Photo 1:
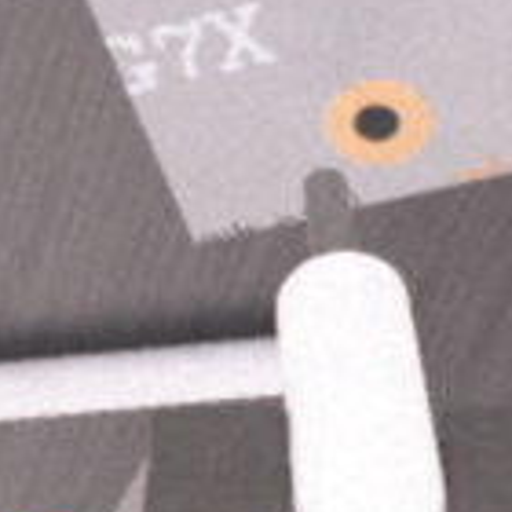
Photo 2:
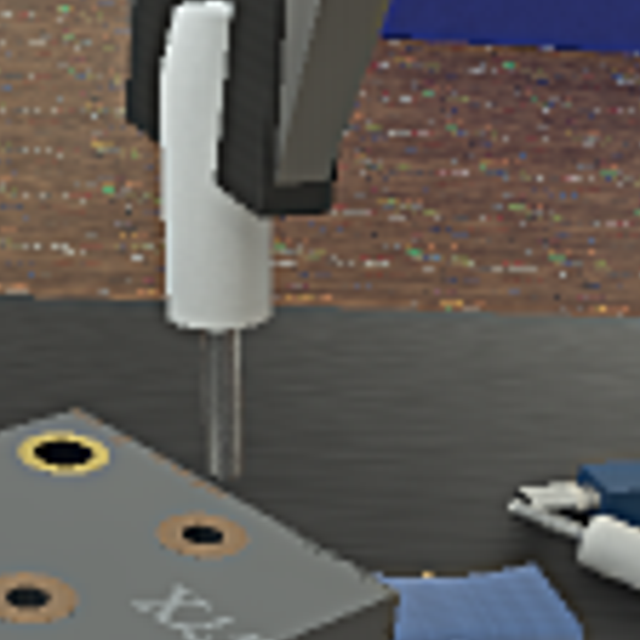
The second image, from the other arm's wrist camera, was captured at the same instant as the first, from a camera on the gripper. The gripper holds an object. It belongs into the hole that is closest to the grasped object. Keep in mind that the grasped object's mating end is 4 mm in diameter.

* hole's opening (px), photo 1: (376, 122)
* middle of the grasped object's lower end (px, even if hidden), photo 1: (324, 182)
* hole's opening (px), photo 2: (202, 535)
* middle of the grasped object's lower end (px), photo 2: (224, 474)
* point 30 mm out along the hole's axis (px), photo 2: (228, 278)
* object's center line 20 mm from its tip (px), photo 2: (219, 293)
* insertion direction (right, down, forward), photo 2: [-0.12, 0.91, 0.41]
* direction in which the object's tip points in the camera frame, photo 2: [0.01, 0.93, 0.37]
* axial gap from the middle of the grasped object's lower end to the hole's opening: 10 mm
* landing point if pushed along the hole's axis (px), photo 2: (216, 556)
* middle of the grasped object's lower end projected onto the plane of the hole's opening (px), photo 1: (326, 117)
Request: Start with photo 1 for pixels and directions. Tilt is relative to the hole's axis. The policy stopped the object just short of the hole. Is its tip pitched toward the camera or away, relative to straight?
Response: Its tip is pitched away from the camera.
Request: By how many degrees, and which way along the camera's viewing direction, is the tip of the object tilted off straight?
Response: 5° away from the camera
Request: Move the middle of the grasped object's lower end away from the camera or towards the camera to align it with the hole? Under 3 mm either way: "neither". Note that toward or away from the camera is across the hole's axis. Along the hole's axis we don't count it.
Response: neither
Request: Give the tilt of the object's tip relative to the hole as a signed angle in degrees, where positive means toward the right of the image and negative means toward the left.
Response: -6°
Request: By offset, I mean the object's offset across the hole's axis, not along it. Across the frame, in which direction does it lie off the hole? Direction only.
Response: left
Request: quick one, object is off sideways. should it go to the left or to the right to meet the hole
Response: to the right
